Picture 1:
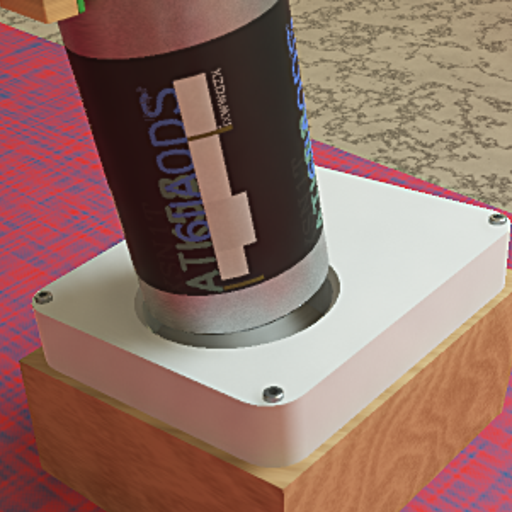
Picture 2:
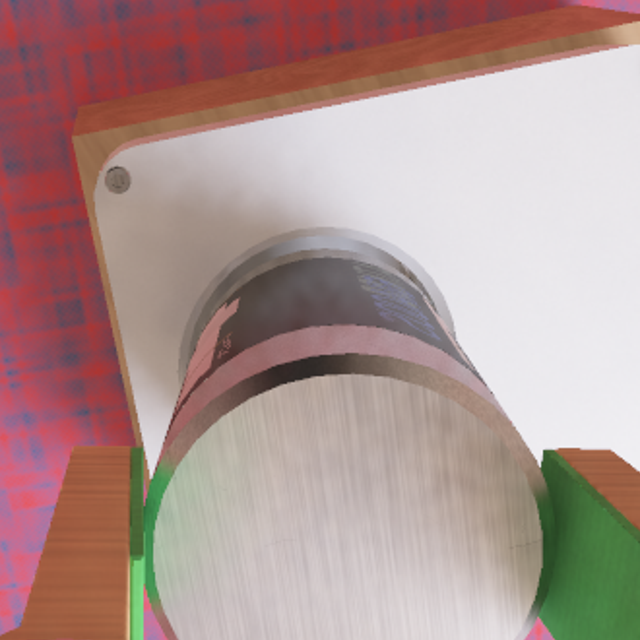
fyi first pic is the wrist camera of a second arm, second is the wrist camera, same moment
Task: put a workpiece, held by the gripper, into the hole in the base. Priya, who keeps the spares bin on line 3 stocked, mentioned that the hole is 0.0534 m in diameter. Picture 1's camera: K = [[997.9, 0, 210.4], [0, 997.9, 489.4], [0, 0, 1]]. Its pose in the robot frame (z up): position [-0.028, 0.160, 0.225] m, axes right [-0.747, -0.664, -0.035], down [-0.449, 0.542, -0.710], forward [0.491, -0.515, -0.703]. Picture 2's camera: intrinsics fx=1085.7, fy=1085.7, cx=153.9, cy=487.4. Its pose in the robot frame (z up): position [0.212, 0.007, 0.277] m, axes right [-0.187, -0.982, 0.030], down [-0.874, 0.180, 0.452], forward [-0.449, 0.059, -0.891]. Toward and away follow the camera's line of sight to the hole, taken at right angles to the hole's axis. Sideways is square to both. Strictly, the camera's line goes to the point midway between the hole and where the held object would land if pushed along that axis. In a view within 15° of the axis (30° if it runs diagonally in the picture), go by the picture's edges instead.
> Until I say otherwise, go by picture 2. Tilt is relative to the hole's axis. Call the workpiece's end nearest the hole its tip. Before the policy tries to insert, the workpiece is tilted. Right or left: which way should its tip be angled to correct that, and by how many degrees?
Left, 5 degrees
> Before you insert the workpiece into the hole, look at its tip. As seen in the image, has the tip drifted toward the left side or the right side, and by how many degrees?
The right side, 5 degrees
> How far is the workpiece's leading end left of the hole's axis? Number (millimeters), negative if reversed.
+0.3
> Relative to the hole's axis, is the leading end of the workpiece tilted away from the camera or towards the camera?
away
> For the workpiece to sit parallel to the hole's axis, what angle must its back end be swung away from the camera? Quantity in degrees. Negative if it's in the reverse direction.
+5
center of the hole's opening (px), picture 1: (236, 291)
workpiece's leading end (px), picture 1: (236, 282)
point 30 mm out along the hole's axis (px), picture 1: (226, 189)
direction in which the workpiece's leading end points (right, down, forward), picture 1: [0.21, 0.70, 0.68]
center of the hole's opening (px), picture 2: (317, 369)
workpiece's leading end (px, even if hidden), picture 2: (319, 376)
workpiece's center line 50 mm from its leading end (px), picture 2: (329, 454)
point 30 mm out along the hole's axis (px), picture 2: (343, 413)
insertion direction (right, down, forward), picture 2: [-0.01, -0.37, 0.93]
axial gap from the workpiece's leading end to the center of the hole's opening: 3.1 mm
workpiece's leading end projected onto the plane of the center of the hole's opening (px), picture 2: (317, 372)
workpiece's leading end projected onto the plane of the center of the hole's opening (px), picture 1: (237, 292)
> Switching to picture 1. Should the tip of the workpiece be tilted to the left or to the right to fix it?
The tip should be tilted to the left.
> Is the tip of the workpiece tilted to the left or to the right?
The tip is tilted to the right.
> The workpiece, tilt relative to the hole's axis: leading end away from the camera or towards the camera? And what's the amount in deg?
away, 3°
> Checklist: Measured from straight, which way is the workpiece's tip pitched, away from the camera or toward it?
The tip is pitched 3° away from the camera.
